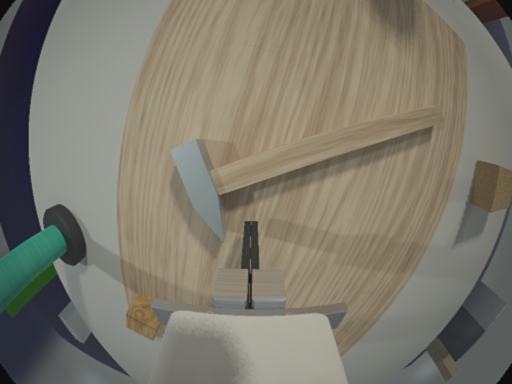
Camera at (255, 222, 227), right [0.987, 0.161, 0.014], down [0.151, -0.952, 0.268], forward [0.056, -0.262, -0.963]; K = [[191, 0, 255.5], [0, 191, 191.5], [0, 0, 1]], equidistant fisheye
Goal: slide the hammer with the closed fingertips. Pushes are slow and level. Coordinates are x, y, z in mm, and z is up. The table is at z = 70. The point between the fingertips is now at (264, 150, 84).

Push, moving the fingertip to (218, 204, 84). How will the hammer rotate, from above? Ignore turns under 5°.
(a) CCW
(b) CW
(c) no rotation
b

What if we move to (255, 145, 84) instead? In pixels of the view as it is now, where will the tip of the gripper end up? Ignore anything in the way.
(238, 234)

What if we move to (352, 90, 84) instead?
(323, 287)
